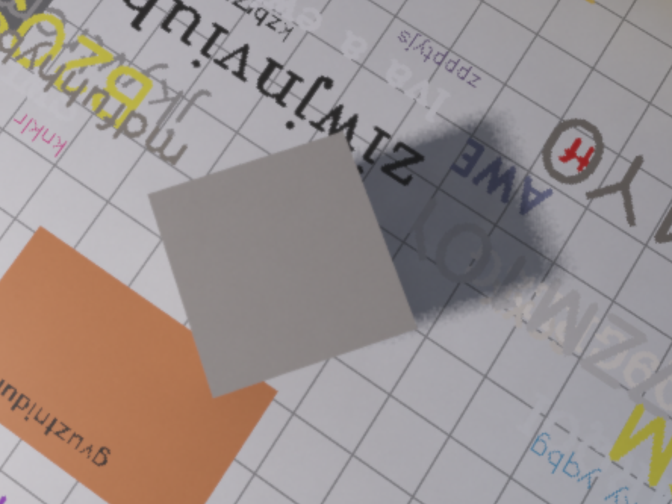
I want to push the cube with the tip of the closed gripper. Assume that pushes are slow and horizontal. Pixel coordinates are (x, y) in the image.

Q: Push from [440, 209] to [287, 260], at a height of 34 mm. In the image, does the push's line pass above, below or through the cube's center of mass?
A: Through it

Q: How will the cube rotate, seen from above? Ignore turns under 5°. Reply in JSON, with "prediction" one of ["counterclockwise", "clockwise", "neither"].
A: {"prediction": "neither"}
